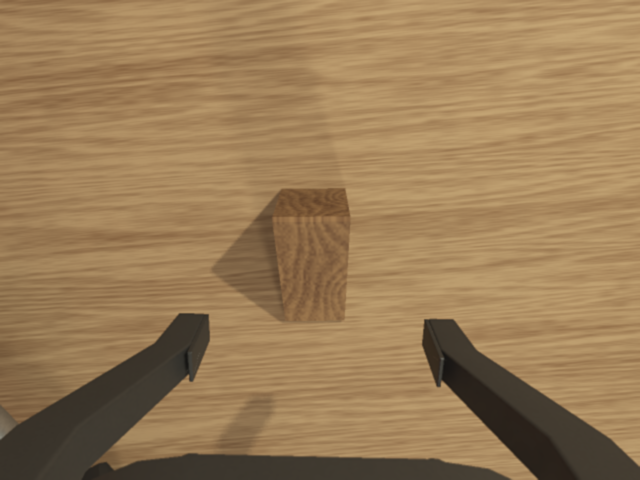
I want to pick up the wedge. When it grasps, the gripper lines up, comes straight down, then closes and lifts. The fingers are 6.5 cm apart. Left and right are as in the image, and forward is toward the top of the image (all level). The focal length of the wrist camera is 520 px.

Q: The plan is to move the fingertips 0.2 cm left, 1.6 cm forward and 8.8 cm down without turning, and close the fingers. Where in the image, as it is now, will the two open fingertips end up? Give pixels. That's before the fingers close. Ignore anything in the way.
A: (242, 203) and (384, 206)

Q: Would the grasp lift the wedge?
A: Yes

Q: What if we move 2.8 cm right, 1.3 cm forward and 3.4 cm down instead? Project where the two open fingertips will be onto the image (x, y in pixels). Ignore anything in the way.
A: (303, 249) and (484, 253)

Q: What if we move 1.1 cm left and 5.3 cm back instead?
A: (188, 467) and (381, 471)

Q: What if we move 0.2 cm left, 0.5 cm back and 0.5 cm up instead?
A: (200, 348) and (417, 353)

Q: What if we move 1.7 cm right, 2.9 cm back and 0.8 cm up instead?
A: (264, 425) and (475, 430)

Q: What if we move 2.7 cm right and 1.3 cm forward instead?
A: (296, 287) and (515, 292)

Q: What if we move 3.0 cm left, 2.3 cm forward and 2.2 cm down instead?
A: (127, 231) and (323, 236)

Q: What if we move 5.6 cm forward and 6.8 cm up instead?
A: (88, 209) and (531, 219)

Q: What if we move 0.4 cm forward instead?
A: (208, 313) and (423, 318)
